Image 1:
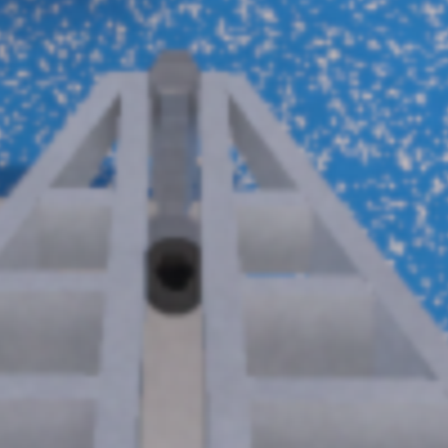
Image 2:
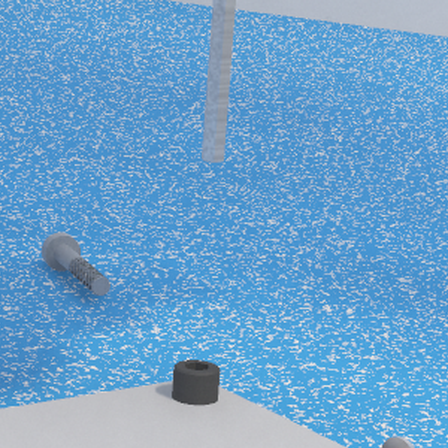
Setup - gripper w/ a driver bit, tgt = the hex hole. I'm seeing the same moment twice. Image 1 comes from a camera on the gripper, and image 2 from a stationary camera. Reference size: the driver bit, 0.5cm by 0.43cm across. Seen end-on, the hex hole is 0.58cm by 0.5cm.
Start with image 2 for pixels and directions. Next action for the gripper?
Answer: It's lined up and straight, so push it straight in.
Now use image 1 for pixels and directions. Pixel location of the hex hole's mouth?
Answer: (174, 271)
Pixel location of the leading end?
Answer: (173, 200)
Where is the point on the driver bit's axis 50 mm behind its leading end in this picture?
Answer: (174, 77)
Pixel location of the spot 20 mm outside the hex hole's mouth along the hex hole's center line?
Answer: (174, 241)
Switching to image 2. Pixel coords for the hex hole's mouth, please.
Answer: (197, 366)
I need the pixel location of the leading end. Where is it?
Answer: (212, 160)
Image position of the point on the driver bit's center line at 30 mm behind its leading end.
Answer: (223, 16)
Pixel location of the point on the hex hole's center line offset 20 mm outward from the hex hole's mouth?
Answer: (203, 275)
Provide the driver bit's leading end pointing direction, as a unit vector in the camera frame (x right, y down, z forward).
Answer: [-0.10, 0.95, 0.29]
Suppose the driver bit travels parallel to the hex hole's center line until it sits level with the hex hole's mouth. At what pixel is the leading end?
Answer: (197, 366)
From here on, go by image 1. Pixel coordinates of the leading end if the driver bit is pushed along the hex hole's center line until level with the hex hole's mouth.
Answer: (174, 273)
